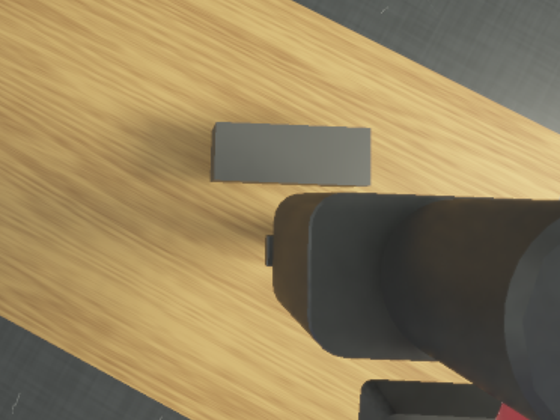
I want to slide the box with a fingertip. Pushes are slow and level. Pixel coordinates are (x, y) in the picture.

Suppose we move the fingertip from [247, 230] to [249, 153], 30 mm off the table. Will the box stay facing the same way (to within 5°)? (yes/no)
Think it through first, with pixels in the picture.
In the picture, it goes mostly up.
The center of mass is at [285, 156]. Projected to the push's height, it's at [289, 155].
The push's line passes left of the center of mass.
Pushing up, left of the center of mass, turns it clockwise.
Answer: no
